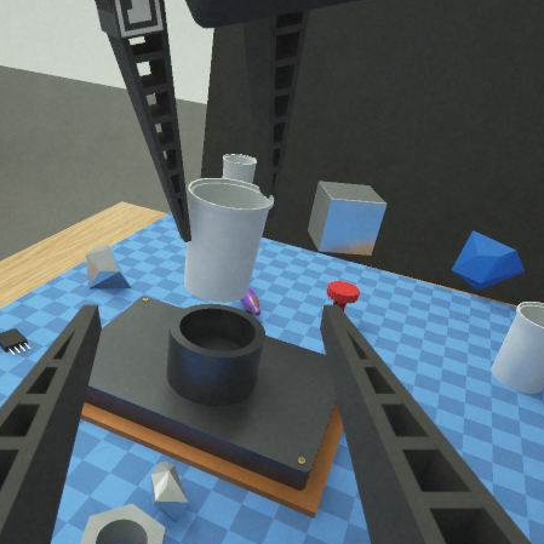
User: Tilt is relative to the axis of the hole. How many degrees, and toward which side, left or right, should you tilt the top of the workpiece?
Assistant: 2 degrees, left
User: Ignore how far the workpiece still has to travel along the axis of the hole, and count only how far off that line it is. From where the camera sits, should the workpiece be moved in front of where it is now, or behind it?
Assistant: in front
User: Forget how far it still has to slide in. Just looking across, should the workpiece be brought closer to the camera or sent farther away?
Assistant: closer
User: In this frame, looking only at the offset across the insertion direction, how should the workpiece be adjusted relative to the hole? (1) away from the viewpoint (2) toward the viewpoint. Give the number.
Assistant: 2
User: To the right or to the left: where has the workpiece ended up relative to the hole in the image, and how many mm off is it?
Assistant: To the left, 4 mm
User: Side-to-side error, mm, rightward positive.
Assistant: -4 mm
